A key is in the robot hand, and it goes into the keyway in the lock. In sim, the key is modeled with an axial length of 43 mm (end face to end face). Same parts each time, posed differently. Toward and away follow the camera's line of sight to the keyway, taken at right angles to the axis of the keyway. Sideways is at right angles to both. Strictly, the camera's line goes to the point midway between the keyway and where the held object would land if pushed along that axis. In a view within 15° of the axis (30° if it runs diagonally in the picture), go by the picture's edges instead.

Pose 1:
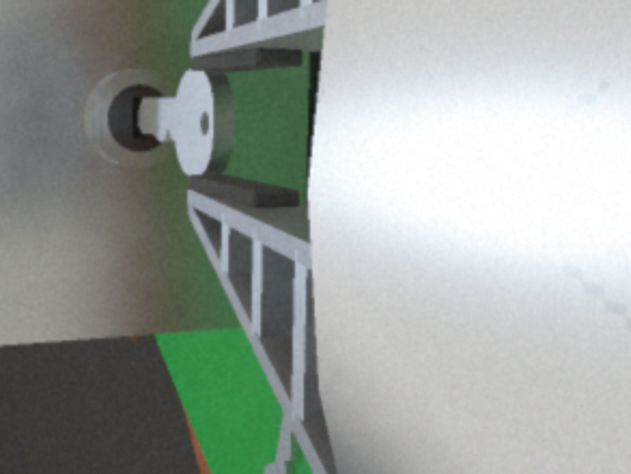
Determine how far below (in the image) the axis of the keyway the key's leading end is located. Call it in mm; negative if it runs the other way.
0.0
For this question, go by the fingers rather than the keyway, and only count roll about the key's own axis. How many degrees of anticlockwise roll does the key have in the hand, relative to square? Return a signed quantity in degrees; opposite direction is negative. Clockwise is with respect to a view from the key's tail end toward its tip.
0
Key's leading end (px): (144, 118)
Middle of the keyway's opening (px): (140, 118)

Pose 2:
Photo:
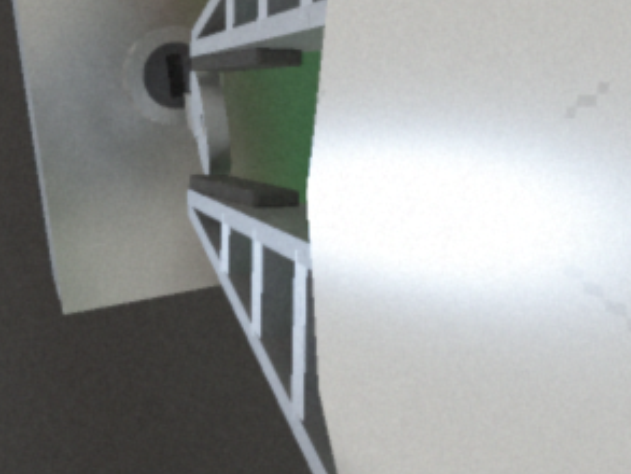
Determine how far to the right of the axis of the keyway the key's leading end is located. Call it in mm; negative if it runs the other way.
+2.9
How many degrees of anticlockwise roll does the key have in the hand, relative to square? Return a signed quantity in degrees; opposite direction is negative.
+9
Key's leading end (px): (192, 112)
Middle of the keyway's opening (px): (175, 75)

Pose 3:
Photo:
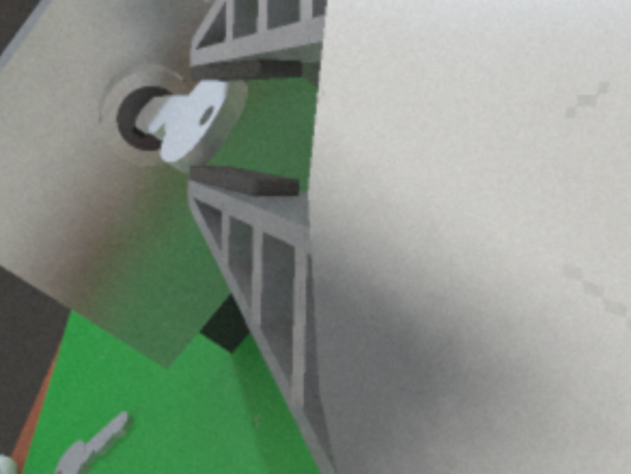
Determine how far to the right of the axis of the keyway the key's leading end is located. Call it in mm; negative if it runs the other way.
-1.0
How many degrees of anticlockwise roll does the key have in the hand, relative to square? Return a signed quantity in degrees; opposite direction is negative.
-32
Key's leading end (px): (144, 117)
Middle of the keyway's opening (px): (150, 118)

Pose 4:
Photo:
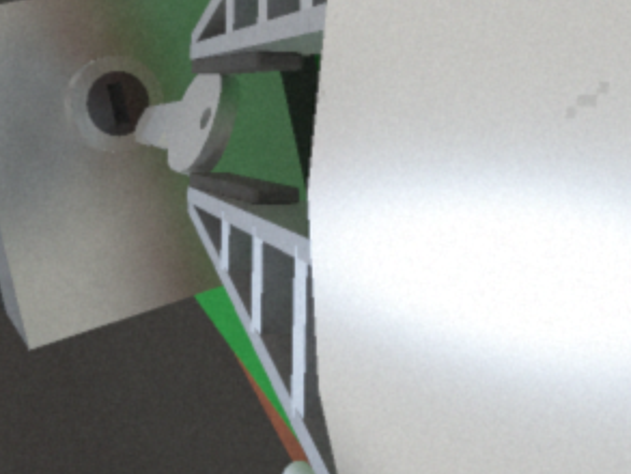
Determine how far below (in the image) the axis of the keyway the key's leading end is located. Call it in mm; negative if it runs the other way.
+5.9
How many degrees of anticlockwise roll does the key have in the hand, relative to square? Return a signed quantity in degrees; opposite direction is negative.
-18
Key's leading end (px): (142, 129)
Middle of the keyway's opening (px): (118, 103)

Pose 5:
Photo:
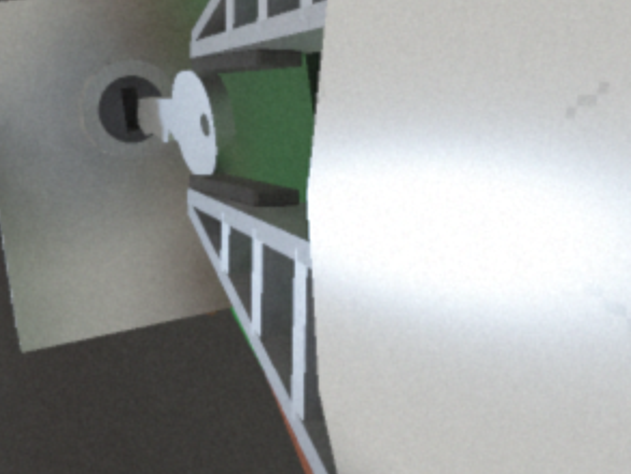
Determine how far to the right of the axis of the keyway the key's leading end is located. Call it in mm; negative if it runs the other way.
+2.0
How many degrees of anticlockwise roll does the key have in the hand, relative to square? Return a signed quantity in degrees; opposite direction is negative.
+11
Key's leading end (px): (144, 118)
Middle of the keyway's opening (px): (131, 109)

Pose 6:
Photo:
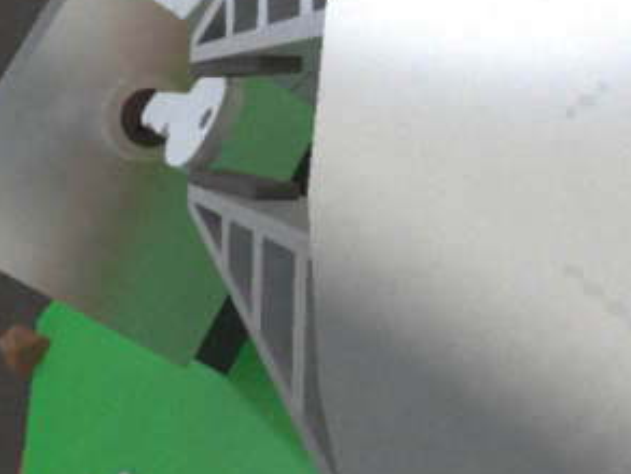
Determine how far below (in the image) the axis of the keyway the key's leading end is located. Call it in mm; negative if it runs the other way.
-1.3
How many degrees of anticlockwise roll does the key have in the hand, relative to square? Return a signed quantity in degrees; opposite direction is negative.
-25
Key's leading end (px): (150, 112)
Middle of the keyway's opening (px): (149, 118)

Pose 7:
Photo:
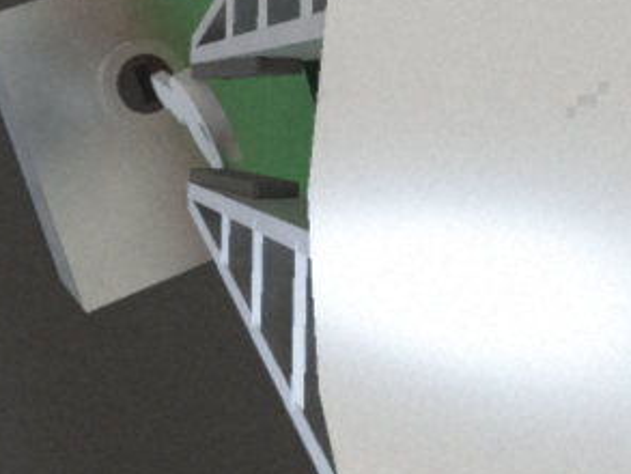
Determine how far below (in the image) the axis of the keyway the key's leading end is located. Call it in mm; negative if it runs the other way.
+1.3
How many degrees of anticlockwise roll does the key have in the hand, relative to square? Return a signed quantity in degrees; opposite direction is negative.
+29
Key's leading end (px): (162, 89)
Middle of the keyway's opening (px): (146, 83)

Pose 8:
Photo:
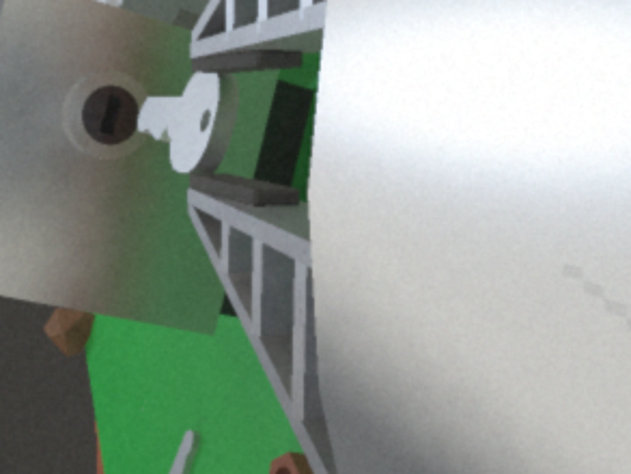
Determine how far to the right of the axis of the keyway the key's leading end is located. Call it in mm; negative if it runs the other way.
0.0
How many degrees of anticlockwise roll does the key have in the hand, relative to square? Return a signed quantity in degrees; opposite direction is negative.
-14
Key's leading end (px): (144, 118)
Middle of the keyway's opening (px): (111, 115)
